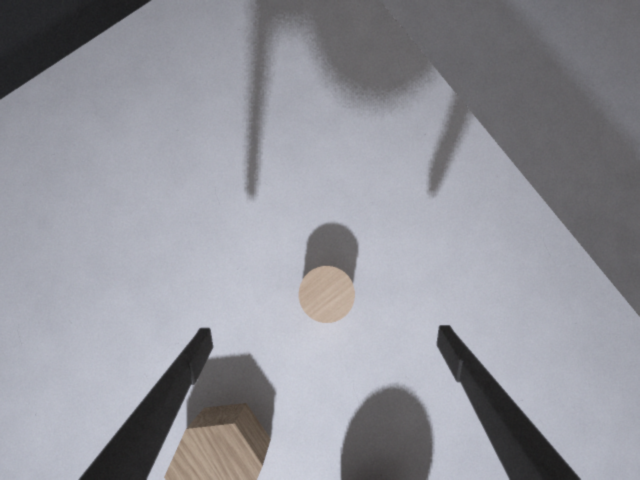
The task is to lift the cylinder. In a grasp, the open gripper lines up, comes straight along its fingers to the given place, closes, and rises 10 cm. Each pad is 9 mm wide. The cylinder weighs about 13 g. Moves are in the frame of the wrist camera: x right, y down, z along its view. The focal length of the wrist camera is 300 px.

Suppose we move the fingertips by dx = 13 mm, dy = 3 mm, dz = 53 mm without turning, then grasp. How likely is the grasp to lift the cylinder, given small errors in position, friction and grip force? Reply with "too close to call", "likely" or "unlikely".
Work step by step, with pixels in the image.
Open fingertips: (262, 315) and (425, 314)
Their height above the table: 10 mm
Way in: clear.
The fingers overlap it by 12 mm from their tips.
They only catch its edge, so the first finger pushes it aside.
Answer: unlikely
